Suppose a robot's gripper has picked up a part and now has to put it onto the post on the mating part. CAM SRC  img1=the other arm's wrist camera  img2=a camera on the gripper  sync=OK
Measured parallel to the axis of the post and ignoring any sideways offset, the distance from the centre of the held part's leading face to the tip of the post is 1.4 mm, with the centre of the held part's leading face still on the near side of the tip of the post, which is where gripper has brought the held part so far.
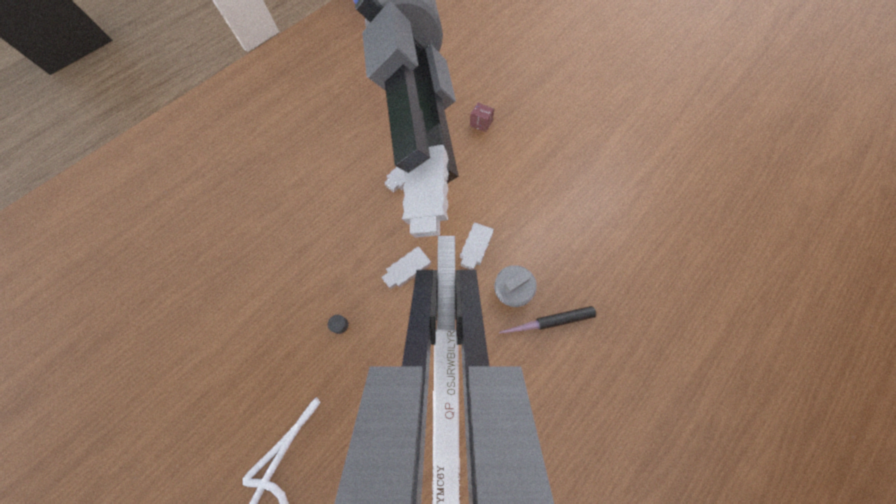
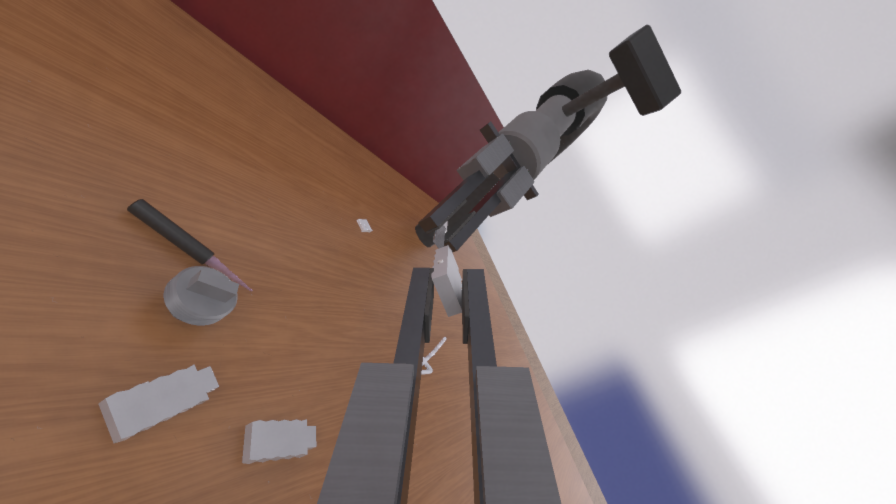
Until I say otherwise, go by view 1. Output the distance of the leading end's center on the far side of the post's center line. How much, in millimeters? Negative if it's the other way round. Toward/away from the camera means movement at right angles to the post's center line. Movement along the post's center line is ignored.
0.6

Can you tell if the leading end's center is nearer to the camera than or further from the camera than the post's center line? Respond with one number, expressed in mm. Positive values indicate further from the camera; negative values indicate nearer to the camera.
0.6

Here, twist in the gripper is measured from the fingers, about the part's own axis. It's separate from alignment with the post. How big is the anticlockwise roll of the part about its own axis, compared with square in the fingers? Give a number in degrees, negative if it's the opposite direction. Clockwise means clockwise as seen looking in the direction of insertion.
22

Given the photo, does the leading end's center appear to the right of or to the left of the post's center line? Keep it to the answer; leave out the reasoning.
Left

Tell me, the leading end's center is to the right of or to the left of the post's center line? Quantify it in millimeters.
Left, 13.3 mm

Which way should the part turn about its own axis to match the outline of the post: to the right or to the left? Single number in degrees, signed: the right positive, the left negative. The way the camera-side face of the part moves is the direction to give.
16

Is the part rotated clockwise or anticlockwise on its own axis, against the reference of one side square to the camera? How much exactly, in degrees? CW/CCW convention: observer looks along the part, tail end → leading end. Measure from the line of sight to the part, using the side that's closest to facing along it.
Clockwise, 20 degrees

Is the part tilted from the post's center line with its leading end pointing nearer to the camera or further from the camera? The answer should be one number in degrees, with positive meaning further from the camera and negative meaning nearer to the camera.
0

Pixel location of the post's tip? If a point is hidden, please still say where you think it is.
[446, 236]

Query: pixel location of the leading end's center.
[425, 234]

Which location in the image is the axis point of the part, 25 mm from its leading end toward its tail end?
[425, 197]

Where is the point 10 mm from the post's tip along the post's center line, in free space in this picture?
[446, 221]

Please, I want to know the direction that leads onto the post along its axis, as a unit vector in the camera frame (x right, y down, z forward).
[0.00, 0.96, -0.27]

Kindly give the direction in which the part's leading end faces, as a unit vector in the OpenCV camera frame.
[0.00, 0.96, -0.27]

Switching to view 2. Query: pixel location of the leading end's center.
[449, 260]

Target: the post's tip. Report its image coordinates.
[438, 245]

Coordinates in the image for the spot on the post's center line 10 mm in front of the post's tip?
[437, 249]

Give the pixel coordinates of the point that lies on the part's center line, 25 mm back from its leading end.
[448, 273]

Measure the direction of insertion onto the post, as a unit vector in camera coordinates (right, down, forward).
[0.02, -0.32, 0.95]

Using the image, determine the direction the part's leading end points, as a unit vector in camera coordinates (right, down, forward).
[0.02, -0.32, 0.95]

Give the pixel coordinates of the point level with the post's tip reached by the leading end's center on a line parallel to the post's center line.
[449, 259]

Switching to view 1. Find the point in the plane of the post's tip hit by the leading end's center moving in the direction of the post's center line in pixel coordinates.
[424, 236]
